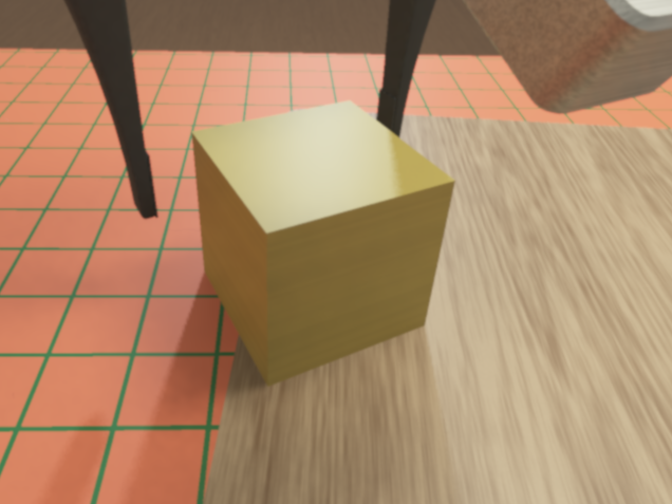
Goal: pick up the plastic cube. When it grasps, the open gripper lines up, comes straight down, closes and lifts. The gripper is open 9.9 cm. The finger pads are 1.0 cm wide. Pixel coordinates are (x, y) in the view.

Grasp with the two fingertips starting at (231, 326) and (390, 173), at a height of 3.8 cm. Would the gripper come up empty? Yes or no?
No
